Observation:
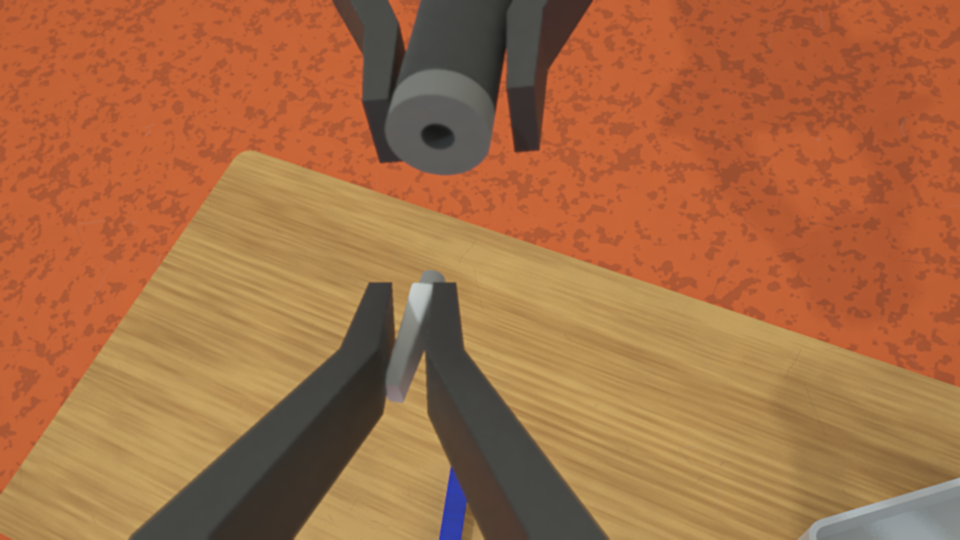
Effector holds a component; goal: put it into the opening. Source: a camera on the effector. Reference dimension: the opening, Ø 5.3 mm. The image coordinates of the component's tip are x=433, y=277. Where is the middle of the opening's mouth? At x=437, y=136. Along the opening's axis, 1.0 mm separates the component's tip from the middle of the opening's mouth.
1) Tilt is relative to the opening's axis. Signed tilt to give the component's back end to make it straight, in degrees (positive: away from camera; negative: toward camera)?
-2°
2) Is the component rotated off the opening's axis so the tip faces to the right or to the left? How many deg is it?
6° right
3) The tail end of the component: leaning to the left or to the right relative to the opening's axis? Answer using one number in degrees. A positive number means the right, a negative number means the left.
-6
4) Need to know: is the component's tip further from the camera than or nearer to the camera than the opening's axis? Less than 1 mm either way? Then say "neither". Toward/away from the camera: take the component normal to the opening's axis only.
further
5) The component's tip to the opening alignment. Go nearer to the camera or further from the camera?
nearer
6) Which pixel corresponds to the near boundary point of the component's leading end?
x=435, y=270
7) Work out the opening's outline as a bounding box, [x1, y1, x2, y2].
[421, 124, 454, 149]
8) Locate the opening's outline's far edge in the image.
x=435, y=148
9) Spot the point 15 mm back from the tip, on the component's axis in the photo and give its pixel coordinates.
x=411, y=341
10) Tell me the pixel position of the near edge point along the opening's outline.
x=440, y=124
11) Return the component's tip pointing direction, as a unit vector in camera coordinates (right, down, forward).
[0.23, -0.76, 0.61]
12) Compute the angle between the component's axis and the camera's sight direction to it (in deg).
54
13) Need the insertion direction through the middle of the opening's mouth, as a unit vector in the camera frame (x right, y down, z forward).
[0.12, -0.77, 0.63]
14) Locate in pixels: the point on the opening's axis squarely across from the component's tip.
x=436, y=140
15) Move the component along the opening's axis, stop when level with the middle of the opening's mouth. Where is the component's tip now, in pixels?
x=434, y=273
